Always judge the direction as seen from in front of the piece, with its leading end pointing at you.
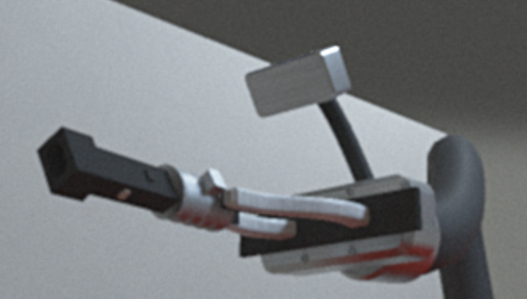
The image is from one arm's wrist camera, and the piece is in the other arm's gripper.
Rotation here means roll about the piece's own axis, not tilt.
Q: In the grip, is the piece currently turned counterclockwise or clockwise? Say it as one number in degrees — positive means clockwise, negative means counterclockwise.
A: -31

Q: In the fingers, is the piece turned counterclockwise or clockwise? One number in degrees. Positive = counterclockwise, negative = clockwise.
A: 31

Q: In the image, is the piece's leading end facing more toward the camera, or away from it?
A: toward
